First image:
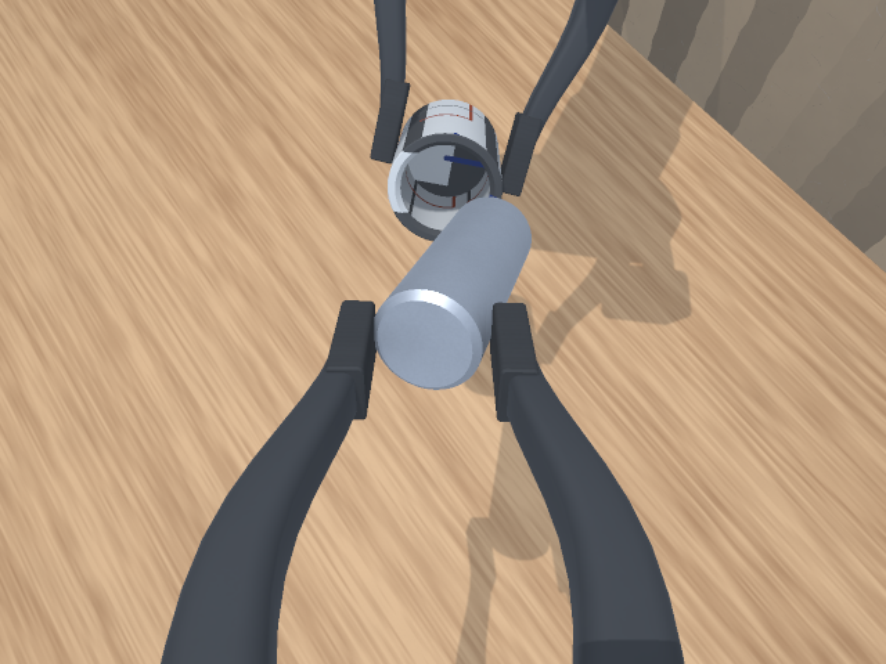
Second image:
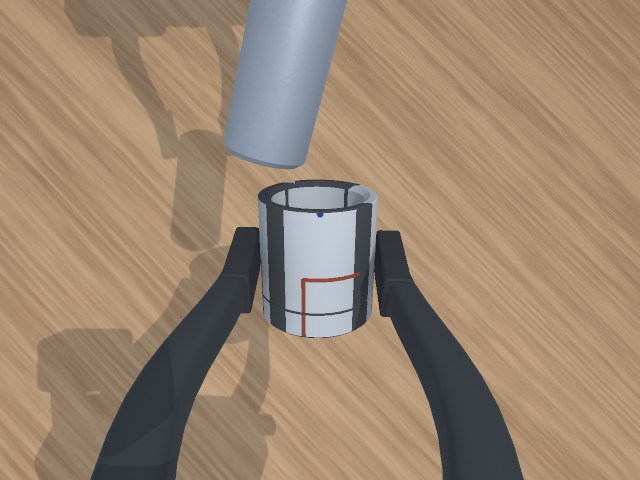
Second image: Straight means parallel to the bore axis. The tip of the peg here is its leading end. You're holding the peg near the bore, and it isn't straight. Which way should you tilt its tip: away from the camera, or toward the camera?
toward
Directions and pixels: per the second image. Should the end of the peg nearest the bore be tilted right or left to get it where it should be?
right
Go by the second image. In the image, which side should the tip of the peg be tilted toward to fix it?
Right
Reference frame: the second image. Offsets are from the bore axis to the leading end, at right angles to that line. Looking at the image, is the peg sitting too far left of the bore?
Yes
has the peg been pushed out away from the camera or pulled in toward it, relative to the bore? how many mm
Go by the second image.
pushed out away from the camera, 8.6 mm
